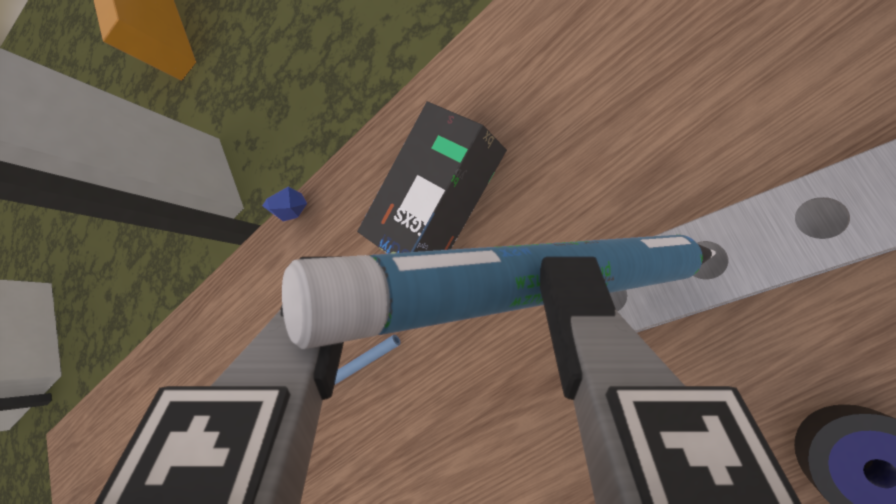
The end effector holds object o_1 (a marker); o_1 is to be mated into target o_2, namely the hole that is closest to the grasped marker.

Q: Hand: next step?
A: Tilt the marker's upper end 28 deg to the right and 9 deg toward the top of the picture, pivoting on its bottom. Move the marker 1.5 mm to the left. Then guide it straight in.
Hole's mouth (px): x=705, y=260
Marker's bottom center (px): x=713, y=252
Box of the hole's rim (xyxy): [683, 241, 728, 279]
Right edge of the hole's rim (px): x=728, y=258
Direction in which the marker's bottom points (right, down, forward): [0.82, -0.06, 0.56]

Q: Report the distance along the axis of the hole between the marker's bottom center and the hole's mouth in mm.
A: Hard to tell from nearly end-on: probably 5 to 23 mm. A side view would help.
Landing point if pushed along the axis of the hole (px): x=710, y=259
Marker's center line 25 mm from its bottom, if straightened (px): x=720, y=238
